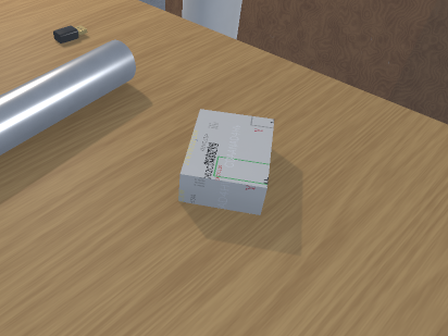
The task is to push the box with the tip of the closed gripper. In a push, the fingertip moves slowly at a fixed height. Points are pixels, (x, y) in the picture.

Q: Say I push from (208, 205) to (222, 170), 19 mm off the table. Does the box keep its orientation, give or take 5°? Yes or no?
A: Yes
